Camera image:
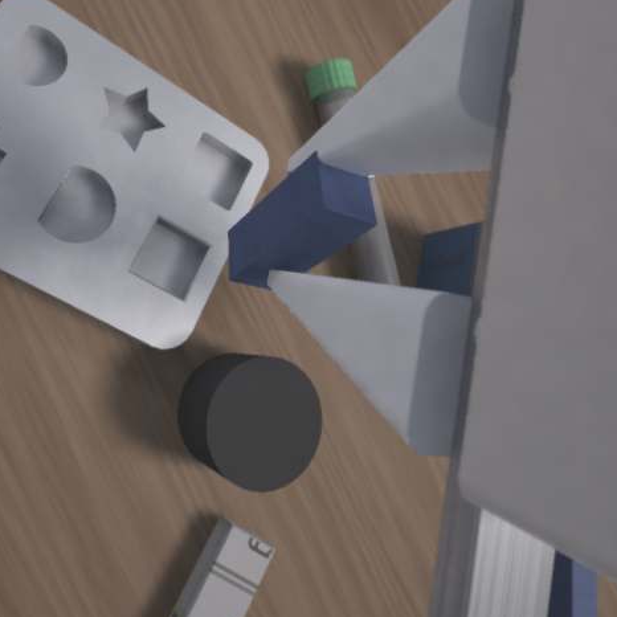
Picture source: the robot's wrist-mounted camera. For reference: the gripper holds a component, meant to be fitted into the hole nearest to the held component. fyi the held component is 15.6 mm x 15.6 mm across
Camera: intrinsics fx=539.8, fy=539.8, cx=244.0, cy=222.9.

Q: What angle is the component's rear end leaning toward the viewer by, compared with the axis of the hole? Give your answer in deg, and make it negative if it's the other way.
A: -15
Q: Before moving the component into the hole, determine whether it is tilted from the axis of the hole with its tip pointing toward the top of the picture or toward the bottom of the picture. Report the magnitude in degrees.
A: Down, 14°
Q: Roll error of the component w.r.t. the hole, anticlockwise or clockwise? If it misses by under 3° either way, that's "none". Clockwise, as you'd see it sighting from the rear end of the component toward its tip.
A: Anticlockwise
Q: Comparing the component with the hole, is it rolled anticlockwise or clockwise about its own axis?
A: Anticlockwise
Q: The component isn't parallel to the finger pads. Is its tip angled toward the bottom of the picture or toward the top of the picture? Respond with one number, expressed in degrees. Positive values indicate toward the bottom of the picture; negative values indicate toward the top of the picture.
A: 29
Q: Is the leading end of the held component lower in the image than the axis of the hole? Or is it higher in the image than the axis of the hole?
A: Lower
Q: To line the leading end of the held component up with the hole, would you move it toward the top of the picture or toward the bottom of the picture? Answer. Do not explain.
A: Up
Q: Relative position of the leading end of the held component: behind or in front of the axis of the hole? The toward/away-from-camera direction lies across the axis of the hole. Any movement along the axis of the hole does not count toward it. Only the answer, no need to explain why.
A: Behind
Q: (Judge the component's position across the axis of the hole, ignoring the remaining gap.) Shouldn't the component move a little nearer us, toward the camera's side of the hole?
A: Yes
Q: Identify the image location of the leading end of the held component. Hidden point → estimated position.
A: (251, 261)
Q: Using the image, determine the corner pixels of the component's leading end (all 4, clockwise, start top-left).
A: (227, 231), (273, 243), (276, 291), (228, 281)
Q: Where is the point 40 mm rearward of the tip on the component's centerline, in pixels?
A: (343, 190)
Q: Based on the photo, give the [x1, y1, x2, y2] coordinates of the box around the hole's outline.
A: [130, 216, 210, 299]
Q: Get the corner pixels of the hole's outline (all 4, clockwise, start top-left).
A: (159, 216), (210, 246), (184, 299), (130, 270)
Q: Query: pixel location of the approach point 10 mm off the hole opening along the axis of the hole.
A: (180, 254)
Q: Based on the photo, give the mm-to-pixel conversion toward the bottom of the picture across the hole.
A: 2.8
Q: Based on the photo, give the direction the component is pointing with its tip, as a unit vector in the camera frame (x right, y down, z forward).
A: [-0.52, 0.46, 0.72]
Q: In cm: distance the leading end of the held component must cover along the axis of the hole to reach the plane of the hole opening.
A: 4.7 cm
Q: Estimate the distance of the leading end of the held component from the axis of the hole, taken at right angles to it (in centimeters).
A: 1.2 cm
